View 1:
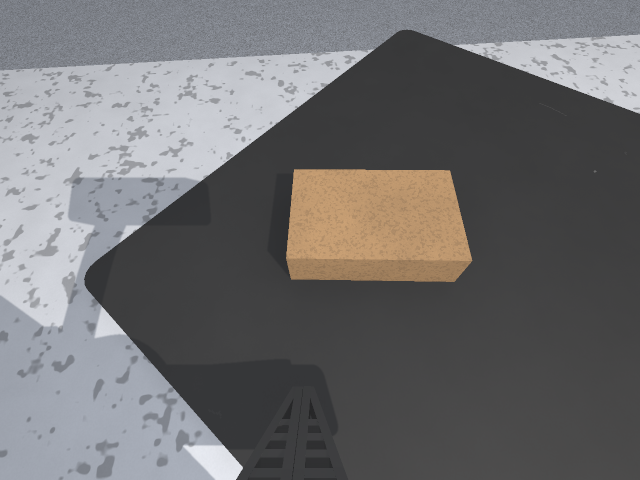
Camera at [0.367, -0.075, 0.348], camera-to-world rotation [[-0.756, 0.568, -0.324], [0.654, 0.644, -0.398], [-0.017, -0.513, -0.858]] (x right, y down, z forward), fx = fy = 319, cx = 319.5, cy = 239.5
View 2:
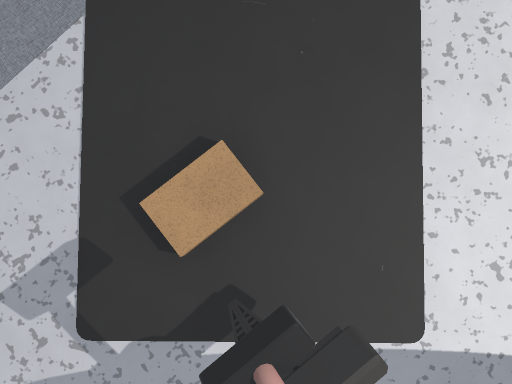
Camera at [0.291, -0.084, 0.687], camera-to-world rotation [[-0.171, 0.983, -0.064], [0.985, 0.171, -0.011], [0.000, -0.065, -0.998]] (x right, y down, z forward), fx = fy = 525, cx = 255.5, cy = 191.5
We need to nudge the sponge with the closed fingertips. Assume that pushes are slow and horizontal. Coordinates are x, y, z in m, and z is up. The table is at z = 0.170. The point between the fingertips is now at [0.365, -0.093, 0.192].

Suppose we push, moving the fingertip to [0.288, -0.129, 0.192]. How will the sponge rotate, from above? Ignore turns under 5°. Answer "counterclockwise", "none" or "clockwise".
none

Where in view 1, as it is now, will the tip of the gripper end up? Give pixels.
[368, 240]

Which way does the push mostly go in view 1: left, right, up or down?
up

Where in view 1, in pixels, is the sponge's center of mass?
[371, 223]

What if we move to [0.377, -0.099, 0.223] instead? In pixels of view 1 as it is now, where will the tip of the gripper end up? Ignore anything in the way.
[260, 394]

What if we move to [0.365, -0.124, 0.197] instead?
[260, 335]

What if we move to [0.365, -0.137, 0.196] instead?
[245, 316]

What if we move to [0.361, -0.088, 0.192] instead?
[318, 395]

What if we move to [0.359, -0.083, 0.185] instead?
[328, 402]

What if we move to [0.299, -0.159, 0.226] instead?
[317, 179]

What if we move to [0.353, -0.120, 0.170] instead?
[291, 338]

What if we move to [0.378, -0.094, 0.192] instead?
[278, 411]
